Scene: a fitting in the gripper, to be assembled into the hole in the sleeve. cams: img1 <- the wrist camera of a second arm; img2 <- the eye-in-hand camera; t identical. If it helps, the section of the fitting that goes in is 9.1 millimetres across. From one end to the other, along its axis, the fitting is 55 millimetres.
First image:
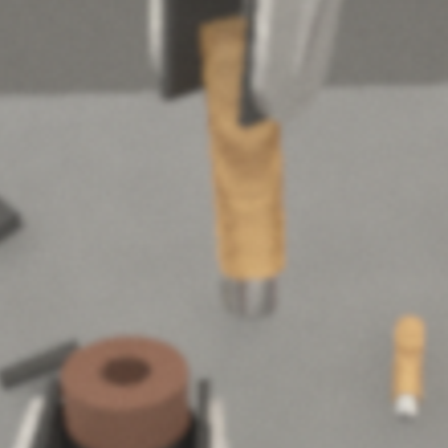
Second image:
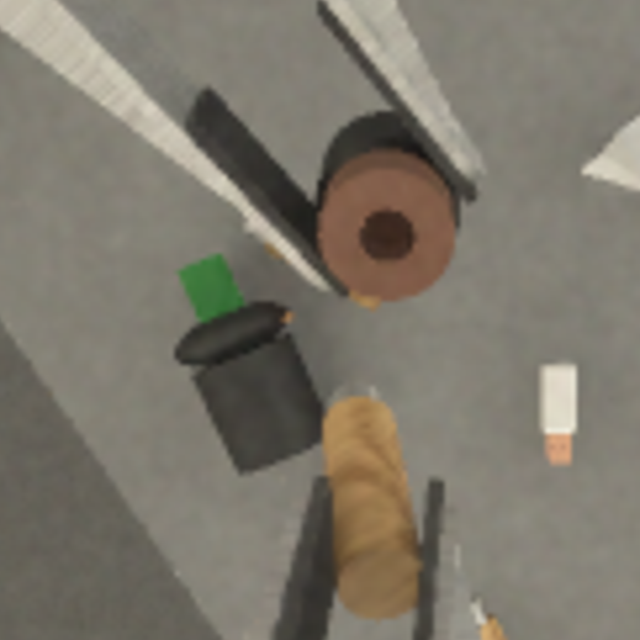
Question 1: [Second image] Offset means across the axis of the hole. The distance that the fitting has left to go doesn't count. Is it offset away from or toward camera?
Away

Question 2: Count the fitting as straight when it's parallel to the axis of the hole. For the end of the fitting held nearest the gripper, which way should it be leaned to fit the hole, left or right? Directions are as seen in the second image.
left

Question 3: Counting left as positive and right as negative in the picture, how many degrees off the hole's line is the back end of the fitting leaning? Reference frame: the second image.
-6°

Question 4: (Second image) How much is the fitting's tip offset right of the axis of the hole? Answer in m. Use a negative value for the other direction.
-0.0040

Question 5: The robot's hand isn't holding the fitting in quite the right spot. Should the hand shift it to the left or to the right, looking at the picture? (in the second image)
It should shift it to the right.
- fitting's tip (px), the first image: (255, 309)
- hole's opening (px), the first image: (125, 370)
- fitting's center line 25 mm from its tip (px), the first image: (248, 191)
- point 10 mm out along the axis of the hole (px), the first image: (122, 323)
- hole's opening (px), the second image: (387, 237)
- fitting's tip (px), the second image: (355, 402)
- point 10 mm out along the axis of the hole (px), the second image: (386, 259)
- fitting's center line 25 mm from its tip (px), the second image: (366, 475)
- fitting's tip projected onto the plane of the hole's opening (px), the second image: (355, 400)
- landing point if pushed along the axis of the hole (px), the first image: (254, 311)

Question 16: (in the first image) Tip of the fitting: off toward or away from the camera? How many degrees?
Toward, 4°

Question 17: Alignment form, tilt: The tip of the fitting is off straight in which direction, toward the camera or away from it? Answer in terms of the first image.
The tip is off straight by 4° toward the camera.
